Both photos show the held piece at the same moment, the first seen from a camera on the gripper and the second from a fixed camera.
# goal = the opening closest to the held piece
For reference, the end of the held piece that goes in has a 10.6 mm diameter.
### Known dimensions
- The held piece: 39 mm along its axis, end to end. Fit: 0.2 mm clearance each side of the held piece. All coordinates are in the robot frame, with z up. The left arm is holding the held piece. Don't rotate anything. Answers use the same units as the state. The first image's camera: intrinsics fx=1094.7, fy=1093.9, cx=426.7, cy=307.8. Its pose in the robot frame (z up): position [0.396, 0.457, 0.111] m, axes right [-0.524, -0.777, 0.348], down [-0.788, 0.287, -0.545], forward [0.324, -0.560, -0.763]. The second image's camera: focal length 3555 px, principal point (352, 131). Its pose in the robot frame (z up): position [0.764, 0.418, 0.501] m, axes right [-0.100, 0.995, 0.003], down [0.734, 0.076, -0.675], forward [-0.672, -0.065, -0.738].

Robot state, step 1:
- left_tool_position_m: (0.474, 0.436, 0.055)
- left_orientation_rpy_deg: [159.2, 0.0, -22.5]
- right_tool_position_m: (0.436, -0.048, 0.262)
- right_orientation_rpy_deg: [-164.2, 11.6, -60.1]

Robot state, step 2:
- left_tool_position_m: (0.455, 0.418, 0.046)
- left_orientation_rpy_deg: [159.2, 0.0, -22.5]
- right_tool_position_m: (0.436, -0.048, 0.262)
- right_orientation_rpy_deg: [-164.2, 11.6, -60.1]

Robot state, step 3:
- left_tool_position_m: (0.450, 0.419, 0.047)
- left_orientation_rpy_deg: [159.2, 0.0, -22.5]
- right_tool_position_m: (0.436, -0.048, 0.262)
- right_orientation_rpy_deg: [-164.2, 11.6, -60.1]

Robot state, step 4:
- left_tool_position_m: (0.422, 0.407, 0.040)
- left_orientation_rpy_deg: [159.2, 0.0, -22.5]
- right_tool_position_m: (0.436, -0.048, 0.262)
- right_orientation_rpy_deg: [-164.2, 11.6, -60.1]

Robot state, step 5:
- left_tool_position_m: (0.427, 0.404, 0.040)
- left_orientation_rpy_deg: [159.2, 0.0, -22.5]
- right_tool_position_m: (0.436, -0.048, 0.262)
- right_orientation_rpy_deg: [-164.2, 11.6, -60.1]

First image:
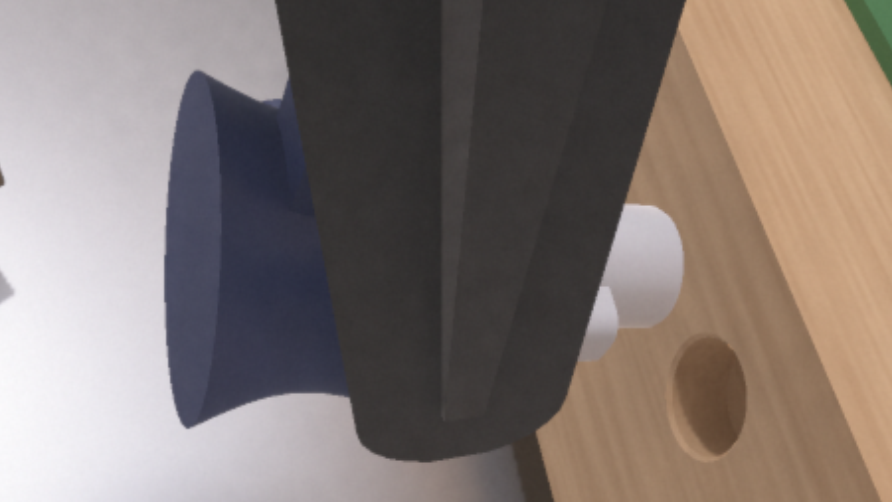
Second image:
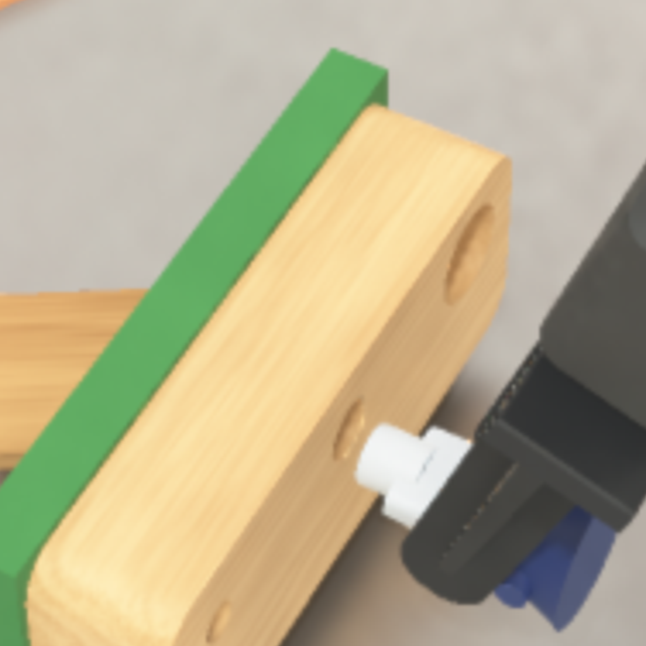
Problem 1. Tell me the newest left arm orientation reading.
[159.2, 0.0, -22.5]
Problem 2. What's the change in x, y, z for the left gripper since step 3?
(-0.023, -0.015, -0.007)
